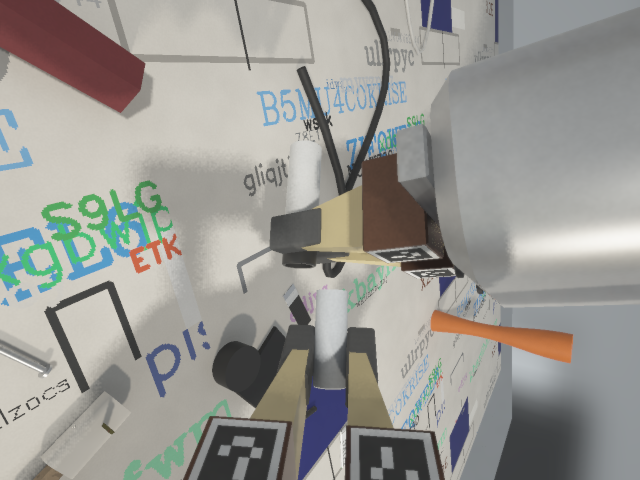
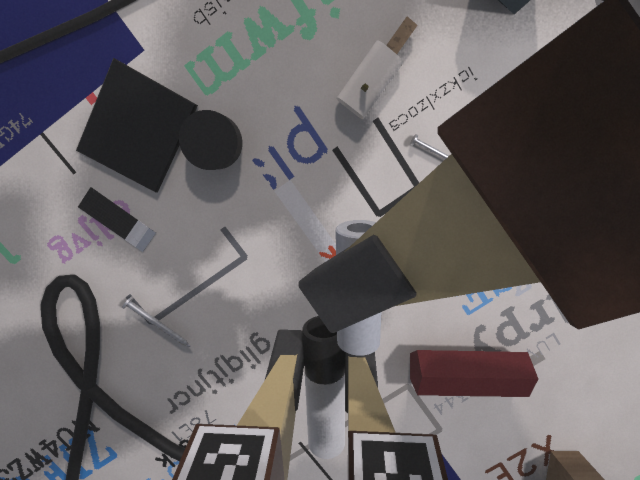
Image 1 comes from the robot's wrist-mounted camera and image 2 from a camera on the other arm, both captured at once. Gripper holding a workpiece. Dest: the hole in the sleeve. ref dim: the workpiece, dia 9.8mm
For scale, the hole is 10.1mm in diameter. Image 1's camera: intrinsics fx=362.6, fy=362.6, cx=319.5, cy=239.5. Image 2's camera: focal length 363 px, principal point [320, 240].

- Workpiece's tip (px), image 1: [332, 291]
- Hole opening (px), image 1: [298, 265]
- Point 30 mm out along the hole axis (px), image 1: [293, 351]
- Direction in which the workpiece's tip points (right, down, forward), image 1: [0.04, -0.97, 0.24]
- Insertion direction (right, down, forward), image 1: [0.04, -0.97, 0.24]
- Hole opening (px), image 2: [323, 327]
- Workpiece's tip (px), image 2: [358, 341]
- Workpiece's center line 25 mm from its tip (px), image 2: [359, 240]
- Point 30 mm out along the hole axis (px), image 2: [321, 230]
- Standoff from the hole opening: 10 mm
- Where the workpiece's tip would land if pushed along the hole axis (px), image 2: [357, 376]
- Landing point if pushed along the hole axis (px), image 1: [333, 257]

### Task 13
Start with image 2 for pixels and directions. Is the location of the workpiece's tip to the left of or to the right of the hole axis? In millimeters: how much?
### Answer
Right, 9 mm

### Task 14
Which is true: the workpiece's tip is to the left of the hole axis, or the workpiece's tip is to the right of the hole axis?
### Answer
Right

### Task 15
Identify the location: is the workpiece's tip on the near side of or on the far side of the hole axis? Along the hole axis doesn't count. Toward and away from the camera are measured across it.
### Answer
Near side

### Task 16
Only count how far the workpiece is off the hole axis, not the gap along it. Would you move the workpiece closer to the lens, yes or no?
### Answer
No
